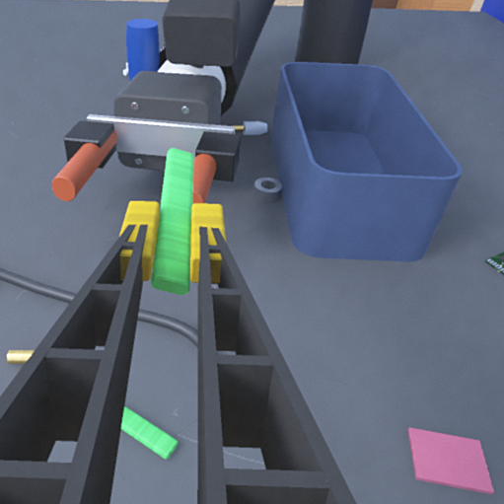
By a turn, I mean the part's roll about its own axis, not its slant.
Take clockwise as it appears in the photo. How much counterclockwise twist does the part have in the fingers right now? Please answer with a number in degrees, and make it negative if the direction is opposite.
-15
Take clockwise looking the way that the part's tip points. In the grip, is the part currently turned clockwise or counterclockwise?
clockwise
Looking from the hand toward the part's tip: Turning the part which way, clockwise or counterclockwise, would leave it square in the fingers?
counterclockwise
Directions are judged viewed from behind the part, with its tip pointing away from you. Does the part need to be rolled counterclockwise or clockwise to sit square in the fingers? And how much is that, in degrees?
counterclockwise, 15°
